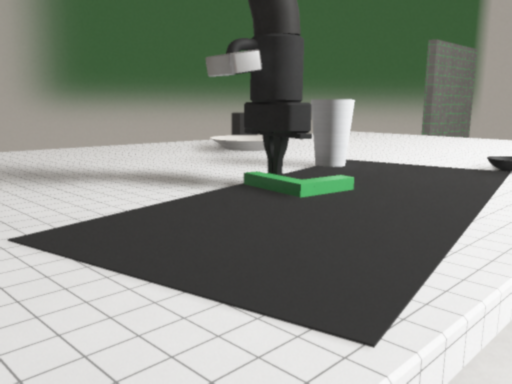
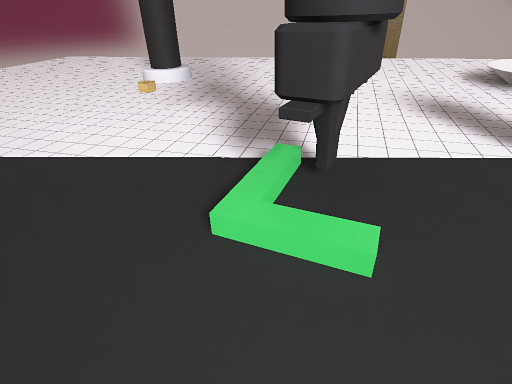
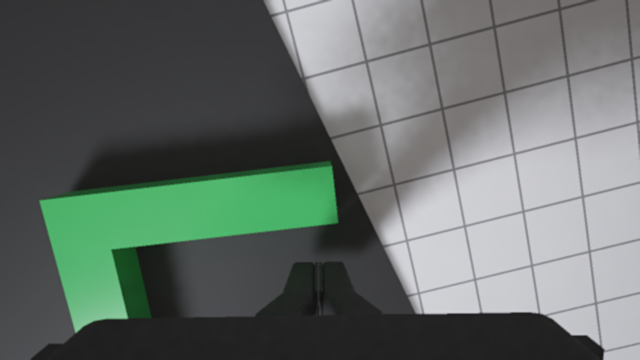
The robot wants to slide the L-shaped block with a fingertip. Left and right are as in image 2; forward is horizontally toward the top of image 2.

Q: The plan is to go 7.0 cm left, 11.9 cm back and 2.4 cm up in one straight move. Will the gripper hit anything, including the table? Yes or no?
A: No
